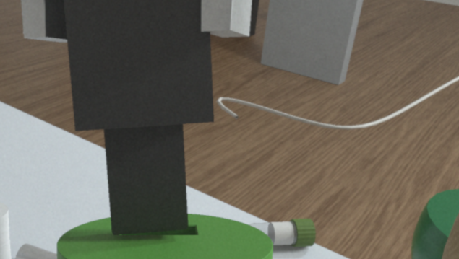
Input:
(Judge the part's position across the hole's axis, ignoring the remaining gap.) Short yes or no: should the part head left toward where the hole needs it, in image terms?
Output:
No
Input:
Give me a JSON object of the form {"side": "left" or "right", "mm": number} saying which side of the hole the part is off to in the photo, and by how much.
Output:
{"side": "left", "mm": 1.8}
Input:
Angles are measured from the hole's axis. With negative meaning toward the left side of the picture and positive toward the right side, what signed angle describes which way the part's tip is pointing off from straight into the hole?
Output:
+3°
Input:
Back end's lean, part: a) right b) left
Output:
b
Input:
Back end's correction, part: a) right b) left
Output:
a
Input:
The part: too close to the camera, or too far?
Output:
Too close
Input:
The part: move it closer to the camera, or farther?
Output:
Farther
